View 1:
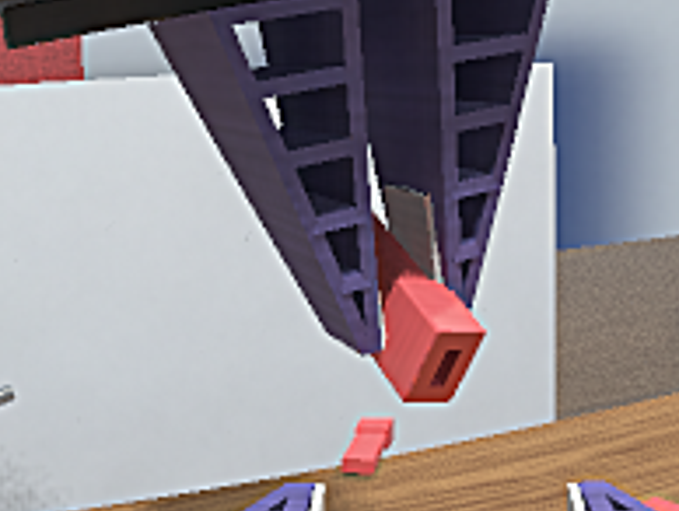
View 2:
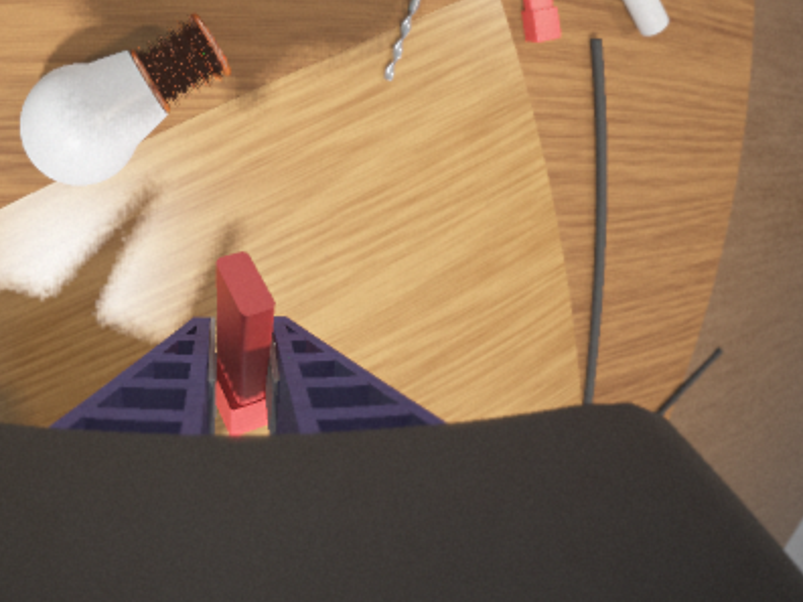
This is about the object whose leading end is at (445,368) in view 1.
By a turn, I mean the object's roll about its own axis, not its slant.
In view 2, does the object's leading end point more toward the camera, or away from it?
away
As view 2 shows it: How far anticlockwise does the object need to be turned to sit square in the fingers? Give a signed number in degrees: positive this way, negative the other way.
-21
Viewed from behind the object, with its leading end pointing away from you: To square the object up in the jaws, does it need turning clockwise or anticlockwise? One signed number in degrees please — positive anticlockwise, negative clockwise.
-21
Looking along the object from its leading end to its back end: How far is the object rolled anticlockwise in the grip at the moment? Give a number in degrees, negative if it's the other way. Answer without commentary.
-21
